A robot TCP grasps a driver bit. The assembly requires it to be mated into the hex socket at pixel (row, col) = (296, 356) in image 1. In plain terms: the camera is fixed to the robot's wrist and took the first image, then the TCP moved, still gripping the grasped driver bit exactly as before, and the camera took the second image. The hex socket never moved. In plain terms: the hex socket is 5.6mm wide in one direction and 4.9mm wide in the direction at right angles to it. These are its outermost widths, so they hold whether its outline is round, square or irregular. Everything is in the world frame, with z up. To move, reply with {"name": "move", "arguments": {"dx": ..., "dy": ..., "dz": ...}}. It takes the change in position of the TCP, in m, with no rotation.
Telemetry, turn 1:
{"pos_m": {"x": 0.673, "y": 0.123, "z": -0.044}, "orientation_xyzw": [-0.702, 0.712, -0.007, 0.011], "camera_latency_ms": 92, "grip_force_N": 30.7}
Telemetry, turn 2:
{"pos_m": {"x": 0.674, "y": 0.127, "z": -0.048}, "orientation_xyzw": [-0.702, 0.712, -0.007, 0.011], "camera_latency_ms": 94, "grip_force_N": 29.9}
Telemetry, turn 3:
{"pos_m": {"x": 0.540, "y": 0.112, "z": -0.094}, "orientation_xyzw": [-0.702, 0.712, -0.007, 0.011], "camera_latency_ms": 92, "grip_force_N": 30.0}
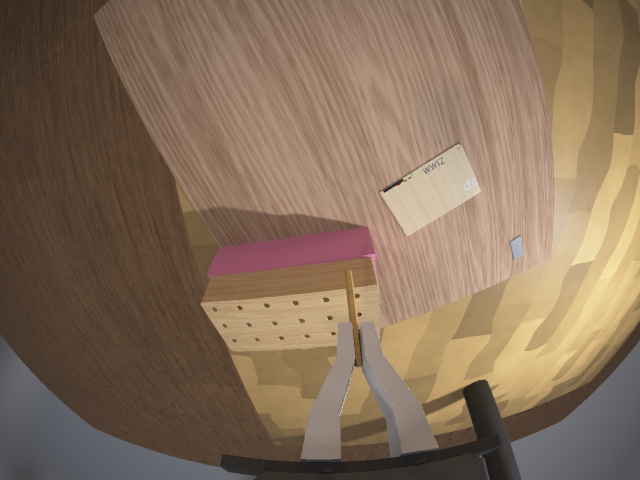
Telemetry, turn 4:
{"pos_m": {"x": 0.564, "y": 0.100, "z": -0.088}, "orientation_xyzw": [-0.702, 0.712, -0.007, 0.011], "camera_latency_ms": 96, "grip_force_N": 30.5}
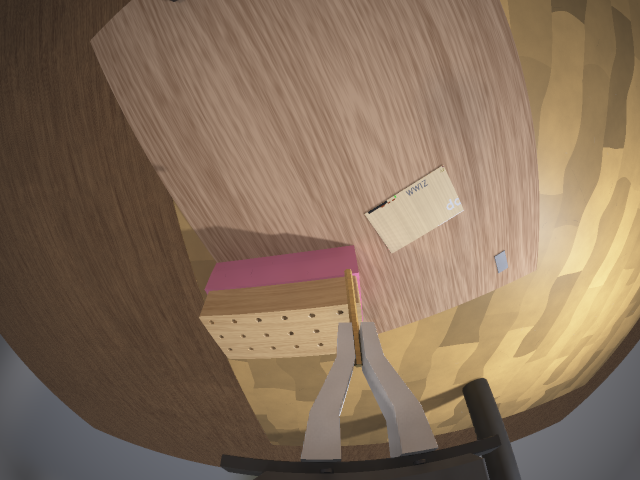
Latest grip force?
30.5 N
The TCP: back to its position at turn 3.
{"name": "move", "arguments": {"dx": -0.024, "dy": 0.012, "dz": -0.006}}
